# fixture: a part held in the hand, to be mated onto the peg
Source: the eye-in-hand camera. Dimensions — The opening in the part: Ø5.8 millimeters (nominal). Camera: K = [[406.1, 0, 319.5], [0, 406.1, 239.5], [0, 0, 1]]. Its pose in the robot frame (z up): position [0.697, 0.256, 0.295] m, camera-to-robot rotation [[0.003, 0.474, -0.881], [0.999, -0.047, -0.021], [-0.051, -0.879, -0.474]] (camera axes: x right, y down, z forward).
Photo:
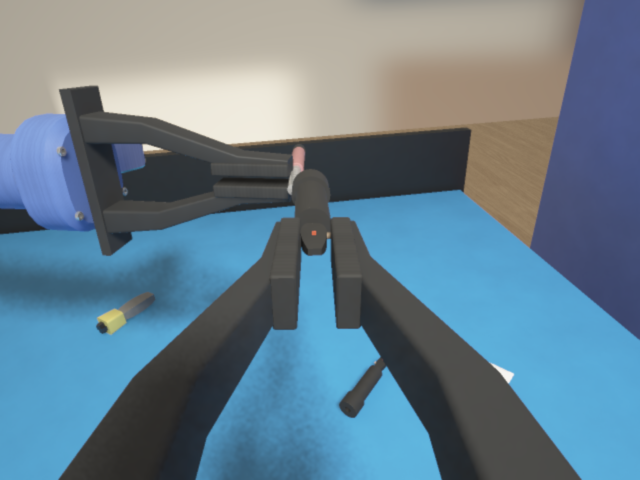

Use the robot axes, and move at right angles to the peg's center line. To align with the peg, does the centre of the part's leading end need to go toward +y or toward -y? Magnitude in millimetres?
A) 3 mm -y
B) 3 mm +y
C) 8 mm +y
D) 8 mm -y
D

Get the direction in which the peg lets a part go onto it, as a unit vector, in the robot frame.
[-1.00, -0.01, -0.06]

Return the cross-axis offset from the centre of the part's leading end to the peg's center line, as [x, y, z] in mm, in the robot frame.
[0.2, -8.3, -1.0]

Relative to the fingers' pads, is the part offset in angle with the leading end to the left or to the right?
Left

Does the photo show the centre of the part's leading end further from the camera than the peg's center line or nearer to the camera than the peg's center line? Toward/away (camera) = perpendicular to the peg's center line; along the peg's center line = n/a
Nearer

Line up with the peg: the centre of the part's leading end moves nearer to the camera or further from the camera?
Further

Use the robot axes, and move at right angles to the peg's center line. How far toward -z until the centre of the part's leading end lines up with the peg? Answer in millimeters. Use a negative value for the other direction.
1

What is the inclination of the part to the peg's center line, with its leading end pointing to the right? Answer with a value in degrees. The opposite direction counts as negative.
-1
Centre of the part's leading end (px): (310, 186)
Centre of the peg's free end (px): (293, 189)
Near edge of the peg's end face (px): (293, 184)
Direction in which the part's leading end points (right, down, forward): [-0.04, -0.41, 0.91]
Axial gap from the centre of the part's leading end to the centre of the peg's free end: 0 mm
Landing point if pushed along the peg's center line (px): (310, 186)
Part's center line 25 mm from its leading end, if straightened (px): (309, 204)
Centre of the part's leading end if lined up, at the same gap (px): (293, 189)
